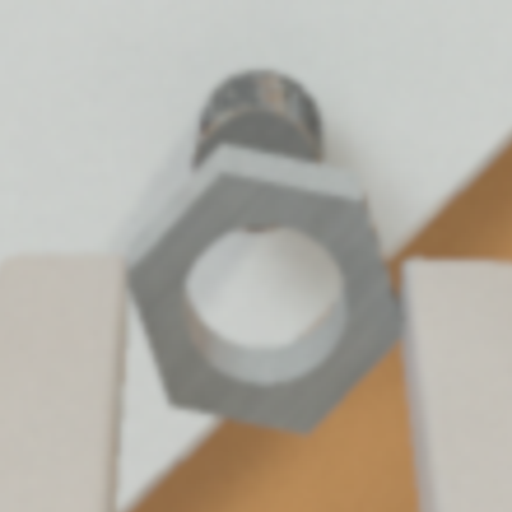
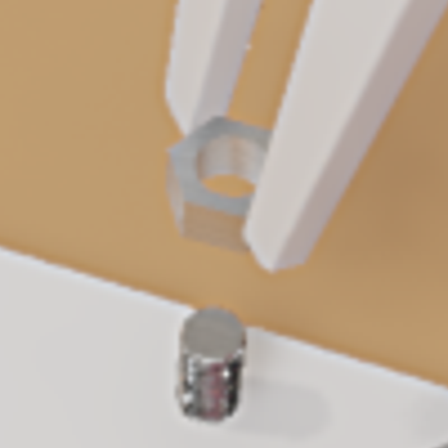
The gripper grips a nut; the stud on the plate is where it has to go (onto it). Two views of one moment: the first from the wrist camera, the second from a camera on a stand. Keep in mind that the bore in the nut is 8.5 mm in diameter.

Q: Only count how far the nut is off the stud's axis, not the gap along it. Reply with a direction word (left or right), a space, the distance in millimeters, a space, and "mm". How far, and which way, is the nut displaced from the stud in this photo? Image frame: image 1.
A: right 0.9 mm
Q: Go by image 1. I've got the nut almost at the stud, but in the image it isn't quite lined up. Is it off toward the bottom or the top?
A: bottom
